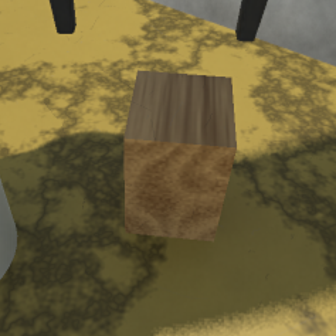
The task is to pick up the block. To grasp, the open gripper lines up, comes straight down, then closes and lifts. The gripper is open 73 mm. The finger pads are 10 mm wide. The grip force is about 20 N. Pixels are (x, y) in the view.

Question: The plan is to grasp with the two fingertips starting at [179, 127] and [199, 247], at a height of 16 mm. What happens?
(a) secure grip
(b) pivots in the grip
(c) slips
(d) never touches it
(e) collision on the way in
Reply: a
